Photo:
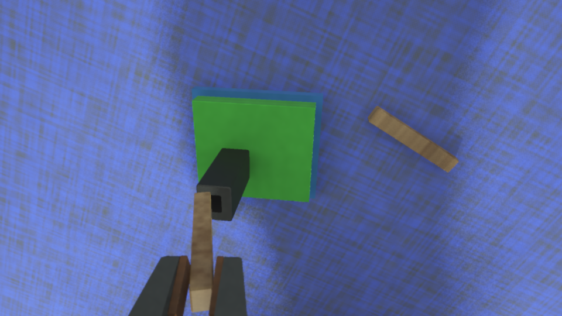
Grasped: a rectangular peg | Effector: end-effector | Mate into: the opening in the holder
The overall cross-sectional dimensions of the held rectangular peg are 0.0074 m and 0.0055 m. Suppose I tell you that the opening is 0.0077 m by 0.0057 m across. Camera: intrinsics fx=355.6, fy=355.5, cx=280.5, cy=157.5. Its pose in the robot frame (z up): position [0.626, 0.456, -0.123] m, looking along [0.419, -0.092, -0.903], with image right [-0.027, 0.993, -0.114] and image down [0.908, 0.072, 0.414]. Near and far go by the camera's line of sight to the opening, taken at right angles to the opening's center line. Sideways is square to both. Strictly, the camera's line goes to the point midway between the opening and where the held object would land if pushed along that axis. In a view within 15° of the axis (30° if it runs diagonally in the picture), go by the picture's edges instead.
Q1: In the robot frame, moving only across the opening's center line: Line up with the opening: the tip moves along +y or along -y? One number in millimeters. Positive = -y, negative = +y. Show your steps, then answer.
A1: Move right ≈ 4.0 mm, along [0.47, 0.88, 0.00]
Move farther from the camera ≈ 5.8 mm, along [0.88, -0.47, 0.00]
y: 4.0 × 0.88 + 5.8 × -0.47 = 0.8 mm
So: -0.8
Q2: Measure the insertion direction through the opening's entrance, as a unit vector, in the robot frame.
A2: [0.00, 0.00, -1.00]
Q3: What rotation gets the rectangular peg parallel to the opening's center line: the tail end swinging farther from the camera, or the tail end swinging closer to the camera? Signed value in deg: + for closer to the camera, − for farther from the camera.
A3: -10
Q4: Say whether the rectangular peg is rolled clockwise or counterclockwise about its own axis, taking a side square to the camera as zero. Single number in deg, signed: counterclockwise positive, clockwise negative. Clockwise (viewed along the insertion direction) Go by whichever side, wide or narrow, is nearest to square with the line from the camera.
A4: 4
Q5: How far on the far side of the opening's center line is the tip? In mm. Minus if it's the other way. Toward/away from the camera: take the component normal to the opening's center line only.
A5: -5.8
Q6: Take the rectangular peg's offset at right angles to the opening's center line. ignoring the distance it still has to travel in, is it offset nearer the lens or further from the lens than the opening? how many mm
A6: nearer the lens, 5.8 mm
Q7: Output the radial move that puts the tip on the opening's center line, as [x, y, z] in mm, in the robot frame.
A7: [7.0, 0.9, 0.0]
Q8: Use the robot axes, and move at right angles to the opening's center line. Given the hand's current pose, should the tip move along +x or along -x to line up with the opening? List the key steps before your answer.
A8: Move right ≈ 4.0 mm, along [0.47, 0.88, 0.00]
Move farther from the camera ≈ 5.8 mm, along [0.88, -0.47, 0.00]
x: 4.0 × 0.47 + 5.8 × 0.88 = 7.0 mm
So: +x
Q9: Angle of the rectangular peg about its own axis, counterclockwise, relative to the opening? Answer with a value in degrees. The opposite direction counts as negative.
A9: 0
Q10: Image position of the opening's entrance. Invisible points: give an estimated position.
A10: (214, 203)
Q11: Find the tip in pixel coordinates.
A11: (202, 201)
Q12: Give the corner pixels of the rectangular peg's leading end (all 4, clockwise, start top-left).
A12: (195, 193), (209, 192), (210, 208), (196, 209)
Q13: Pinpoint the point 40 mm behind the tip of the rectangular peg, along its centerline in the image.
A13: (202, 282)
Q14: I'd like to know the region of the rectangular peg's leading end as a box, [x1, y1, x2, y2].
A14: [195, 192, 210, 209]
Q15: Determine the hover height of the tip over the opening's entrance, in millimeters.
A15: 9.5 mm
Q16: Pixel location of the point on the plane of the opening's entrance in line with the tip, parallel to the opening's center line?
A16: (210, 187)
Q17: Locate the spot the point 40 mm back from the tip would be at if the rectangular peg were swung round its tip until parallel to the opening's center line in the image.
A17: (152, 285)
